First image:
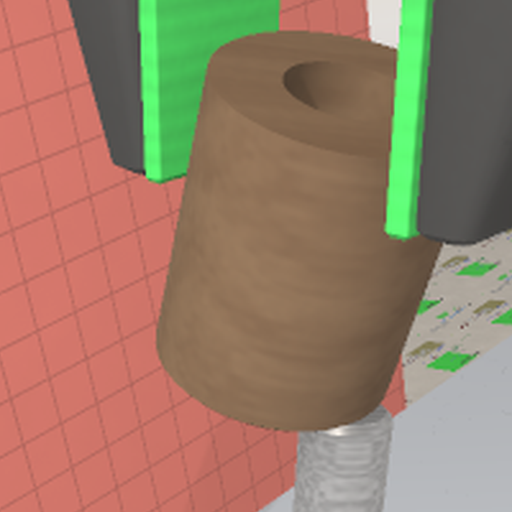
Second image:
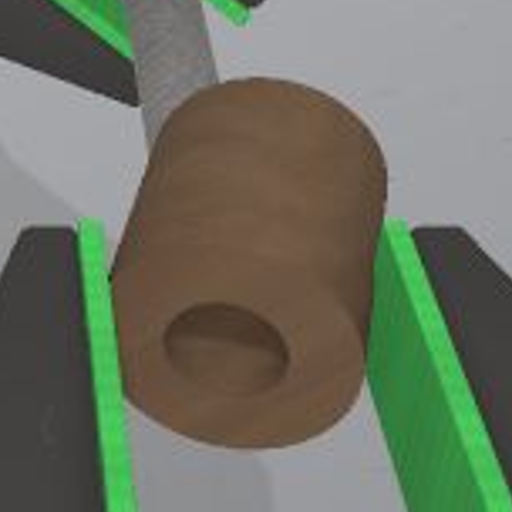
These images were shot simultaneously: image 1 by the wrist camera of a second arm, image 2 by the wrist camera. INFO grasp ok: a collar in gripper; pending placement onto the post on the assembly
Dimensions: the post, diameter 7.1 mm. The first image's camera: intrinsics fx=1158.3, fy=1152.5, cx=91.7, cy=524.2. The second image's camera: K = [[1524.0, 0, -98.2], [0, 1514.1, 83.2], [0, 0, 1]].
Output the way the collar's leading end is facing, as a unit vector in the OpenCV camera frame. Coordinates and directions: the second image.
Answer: [0.32, -0.52, 0.79]

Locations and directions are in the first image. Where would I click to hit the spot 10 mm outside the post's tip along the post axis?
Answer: (358, 284)

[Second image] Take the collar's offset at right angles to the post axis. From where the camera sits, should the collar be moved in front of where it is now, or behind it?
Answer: behind

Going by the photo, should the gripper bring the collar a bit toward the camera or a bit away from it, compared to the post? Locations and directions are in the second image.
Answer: A bit away from the camera, 2.2 mm.

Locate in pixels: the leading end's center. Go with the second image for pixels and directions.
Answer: (267, 173)

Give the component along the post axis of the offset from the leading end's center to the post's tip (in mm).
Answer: 3.9 mm

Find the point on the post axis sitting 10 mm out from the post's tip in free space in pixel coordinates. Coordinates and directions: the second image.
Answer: (212, 259)

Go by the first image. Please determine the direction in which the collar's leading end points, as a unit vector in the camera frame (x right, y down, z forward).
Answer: [-0.12, 0.70, 0.70]

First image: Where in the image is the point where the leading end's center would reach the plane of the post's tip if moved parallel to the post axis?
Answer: (268, 404)

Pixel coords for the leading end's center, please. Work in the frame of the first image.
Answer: (271, 357)

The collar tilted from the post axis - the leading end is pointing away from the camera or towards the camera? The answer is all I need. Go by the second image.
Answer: Away

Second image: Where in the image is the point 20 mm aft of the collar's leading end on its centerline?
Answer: (228, 338)

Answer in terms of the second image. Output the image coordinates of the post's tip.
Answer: (195, 175)

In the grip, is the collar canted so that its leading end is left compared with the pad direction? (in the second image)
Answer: No

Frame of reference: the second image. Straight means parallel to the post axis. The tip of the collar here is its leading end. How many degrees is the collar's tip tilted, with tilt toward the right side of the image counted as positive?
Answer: 15°

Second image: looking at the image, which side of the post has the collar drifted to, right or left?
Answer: right

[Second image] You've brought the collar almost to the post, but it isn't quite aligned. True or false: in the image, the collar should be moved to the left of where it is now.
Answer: True

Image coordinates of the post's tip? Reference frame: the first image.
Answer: (346, 409)

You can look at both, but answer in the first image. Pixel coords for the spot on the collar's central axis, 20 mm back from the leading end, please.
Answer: (341, 109)

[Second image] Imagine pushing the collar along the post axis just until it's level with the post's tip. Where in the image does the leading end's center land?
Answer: (259, 141)

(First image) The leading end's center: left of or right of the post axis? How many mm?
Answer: Left, 6.0 mm

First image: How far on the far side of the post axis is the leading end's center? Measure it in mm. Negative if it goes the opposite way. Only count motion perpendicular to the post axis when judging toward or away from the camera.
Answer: 0.2
